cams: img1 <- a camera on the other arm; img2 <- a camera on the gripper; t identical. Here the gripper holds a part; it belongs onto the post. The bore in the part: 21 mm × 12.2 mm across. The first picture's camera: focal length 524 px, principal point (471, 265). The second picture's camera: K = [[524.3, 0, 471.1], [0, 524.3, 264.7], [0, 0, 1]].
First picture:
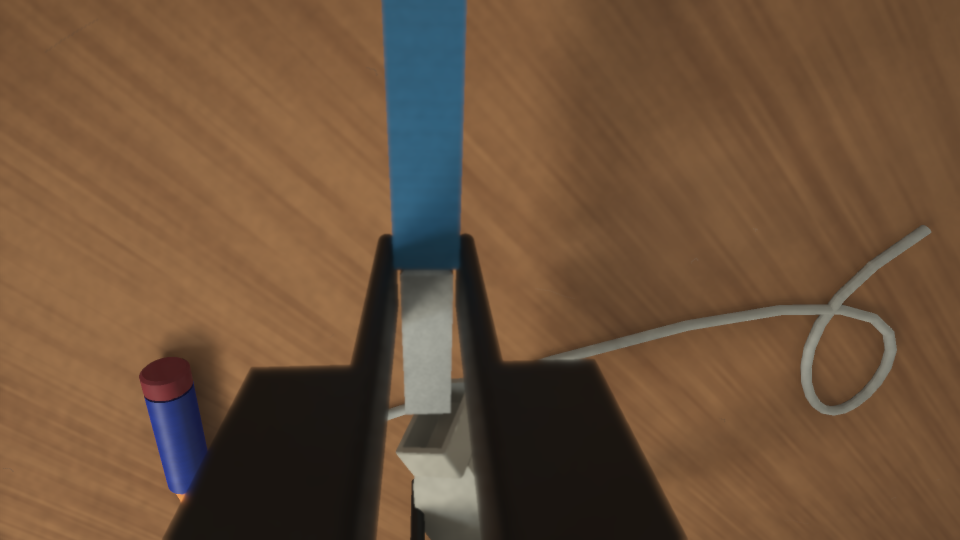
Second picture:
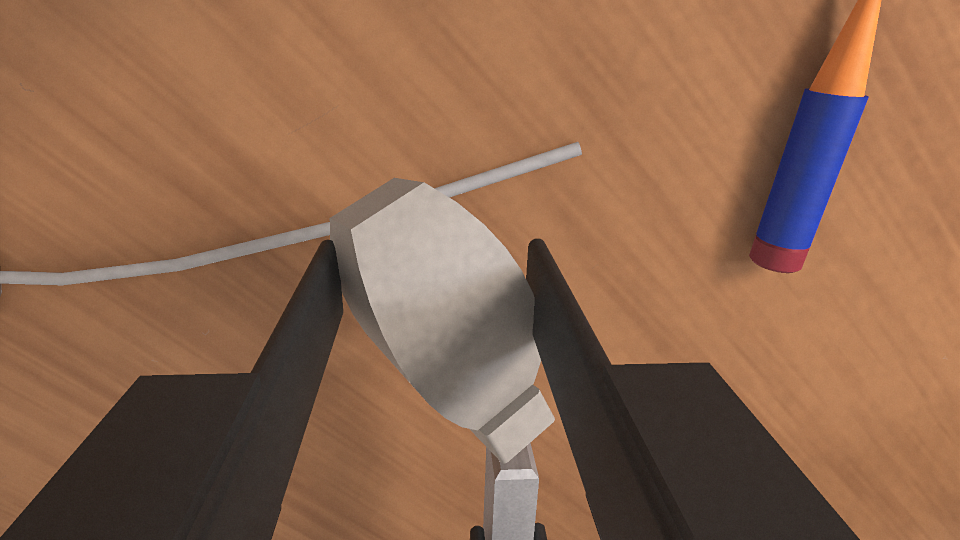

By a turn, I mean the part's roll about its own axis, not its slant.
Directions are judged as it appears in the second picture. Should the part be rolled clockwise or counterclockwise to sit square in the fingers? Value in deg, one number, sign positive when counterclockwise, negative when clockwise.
-26

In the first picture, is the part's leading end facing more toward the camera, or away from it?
toward

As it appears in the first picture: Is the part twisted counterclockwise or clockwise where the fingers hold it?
clockwise

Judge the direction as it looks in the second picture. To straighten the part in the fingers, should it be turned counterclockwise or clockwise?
clockwise

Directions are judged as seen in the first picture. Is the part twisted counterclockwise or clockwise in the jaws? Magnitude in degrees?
clockwise, 26°
